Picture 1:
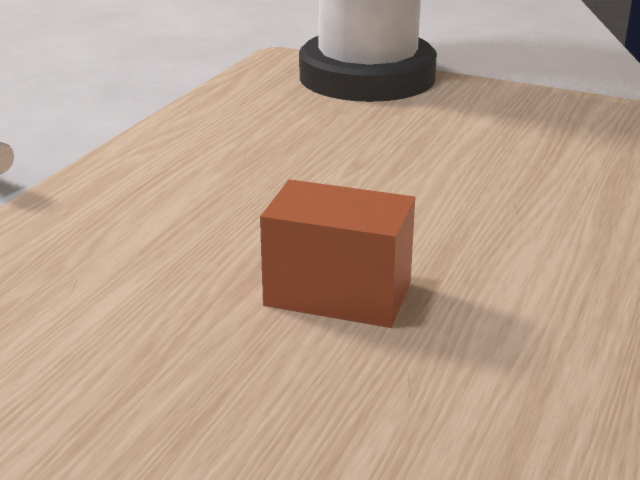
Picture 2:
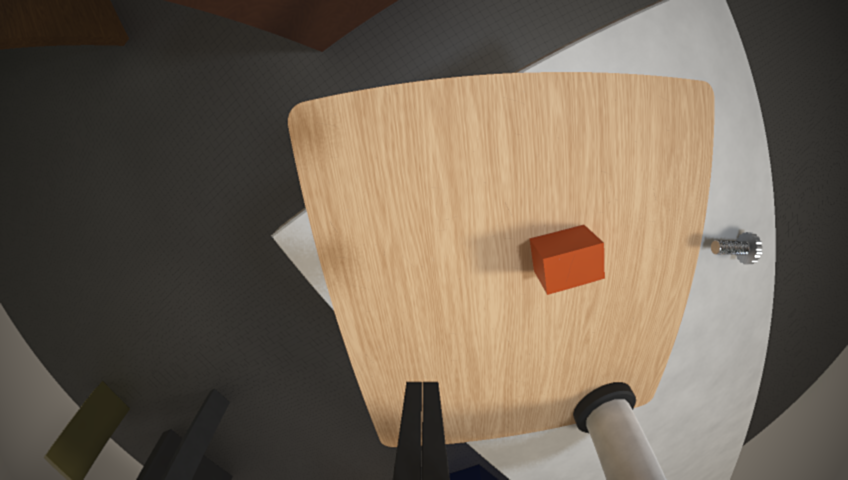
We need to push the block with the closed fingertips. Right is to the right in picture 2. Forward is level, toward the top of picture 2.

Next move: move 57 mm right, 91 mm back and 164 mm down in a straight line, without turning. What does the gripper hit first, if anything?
Nothing
